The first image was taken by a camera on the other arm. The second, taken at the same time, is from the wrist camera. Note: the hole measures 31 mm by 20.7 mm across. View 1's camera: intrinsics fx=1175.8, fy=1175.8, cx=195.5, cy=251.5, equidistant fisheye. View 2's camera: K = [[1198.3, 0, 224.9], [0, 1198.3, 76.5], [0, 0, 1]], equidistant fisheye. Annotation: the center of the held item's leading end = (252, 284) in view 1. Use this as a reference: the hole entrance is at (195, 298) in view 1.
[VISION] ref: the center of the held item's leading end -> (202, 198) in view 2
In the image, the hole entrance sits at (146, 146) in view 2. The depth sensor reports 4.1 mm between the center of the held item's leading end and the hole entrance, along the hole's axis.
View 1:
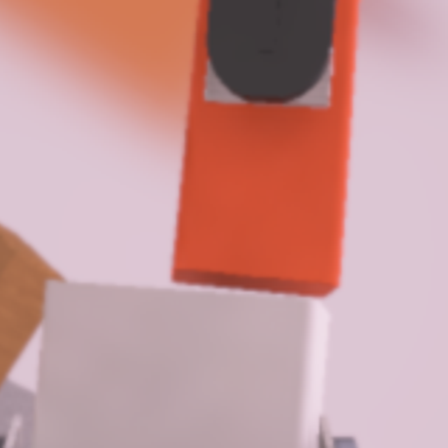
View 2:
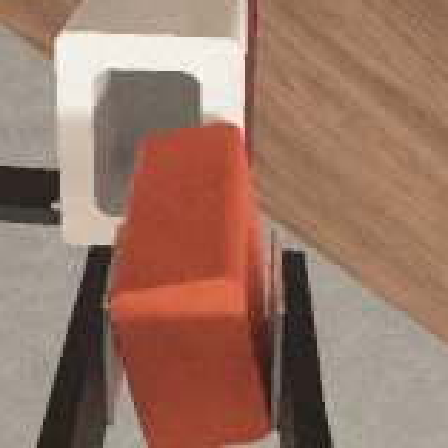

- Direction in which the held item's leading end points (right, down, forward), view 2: [0.01, -0.34, 0.94]
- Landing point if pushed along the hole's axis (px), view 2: (204, 189)
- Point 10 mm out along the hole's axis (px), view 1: (199, 241)

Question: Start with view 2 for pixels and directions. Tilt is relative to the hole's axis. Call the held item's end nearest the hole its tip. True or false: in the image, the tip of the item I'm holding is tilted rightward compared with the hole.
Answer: False

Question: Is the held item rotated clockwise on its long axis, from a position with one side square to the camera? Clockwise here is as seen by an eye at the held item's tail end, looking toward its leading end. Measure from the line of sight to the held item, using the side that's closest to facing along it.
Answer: No
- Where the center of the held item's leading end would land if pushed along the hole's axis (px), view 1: (251, 307)

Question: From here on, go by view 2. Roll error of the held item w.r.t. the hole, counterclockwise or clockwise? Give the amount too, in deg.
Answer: Counterclockwise, 12 degrees

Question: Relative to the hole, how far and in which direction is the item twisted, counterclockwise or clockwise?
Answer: It's twisted 12° counterclockwise.

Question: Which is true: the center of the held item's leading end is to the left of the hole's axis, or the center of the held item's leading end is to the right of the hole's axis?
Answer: Right
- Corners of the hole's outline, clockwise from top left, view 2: (92, 68), (202, 72), (199, 221), (95, 215)
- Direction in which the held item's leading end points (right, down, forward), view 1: [-0.09, 0.98, -0.16]
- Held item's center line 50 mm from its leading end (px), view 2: (193, 340)

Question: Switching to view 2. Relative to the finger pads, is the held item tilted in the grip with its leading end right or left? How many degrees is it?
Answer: 0 degrees
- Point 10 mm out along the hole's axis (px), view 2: (140, 168)

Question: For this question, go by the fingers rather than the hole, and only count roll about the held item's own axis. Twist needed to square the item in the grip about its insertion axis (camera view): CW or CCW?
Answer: CW

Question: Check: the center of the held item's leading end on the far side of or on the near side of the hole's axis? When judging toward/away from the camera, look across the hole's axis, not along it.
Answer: Far side

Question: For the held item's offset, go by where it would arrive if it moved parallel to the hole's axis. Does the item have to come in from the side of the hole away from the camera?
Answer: Yes
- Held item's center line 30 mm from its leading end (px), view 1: (266, 125)

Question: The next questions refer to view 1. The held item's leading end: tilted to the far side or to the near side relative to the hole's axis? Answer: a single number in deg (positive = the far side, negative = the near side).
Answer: -3

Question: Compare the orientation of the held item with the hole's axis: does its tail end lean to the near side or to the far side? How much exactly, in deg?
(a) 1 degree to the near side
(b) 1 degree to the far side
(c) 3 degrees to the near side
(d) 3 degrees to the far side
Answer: d

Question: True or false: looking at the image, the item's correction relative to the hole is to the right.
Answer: False

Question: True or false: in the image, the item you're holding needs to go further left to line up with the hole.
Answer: True
